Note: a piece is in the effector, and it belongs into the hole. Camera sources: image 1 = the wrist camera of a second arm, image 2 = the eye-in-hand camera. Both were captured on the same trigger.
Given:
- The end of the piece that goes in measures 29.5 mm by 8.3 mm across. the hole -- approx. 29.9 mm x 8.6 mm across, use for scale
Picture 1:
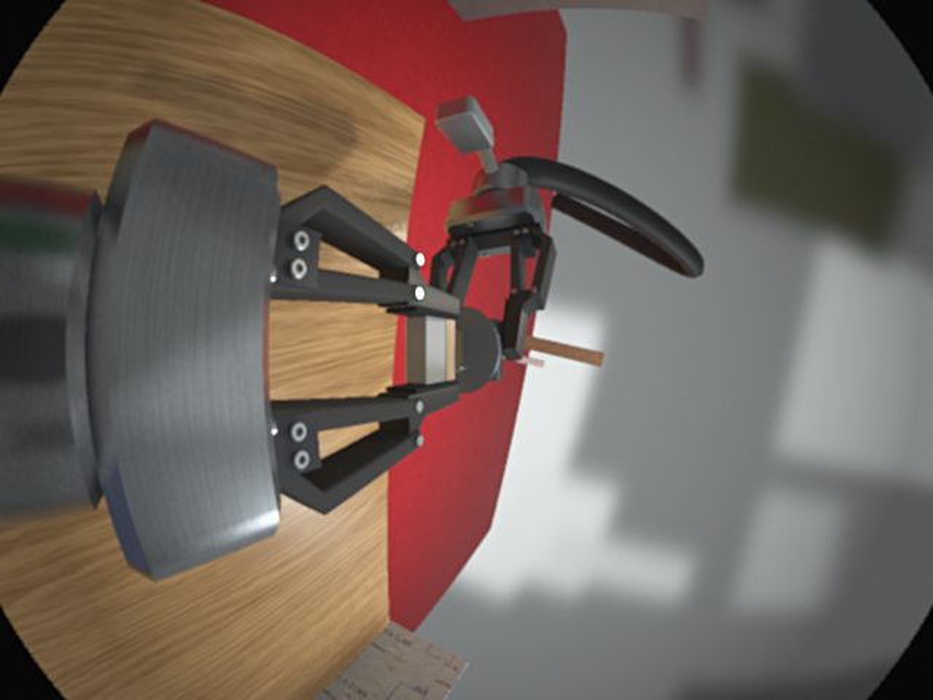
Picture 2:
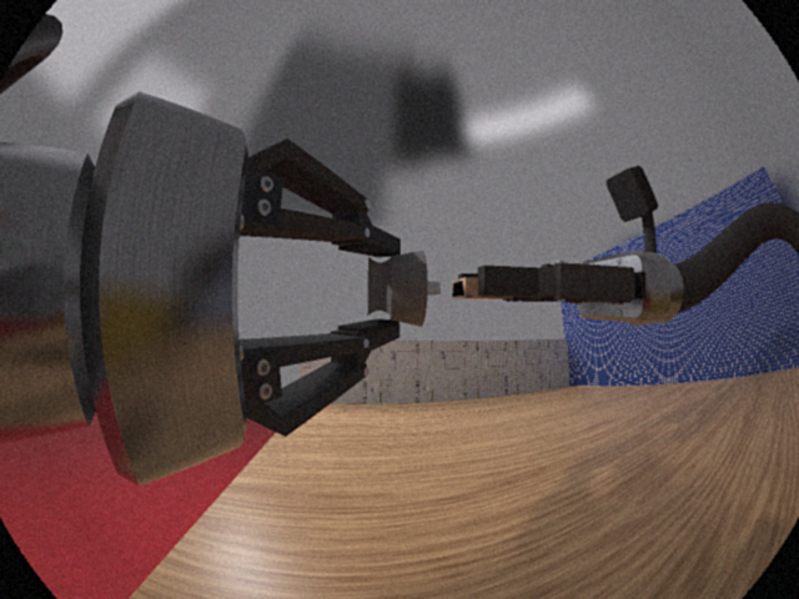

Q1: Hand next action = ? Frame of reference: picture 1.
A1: It's lined up and straight, so guide it straight in.
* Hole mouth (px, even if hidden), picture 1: (445, 350)
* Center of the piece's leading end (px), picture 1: (456, 350)
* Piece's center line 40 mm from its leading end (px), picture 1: (479, 350)
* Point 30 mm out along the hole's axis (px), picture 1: (466, 350)
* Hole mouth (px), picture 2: (457, 289)
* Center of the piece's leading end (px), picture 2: (436, 288)
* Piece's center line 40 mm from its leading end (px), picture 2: (374, 288)
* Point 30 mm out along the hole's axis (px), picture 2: (412, 288)
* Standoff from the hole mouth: 14.3 mm
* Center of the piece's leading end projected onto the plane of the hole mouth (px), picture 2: (457, 289)
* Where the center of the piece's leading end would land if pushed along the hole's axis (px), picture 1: (445, 350)
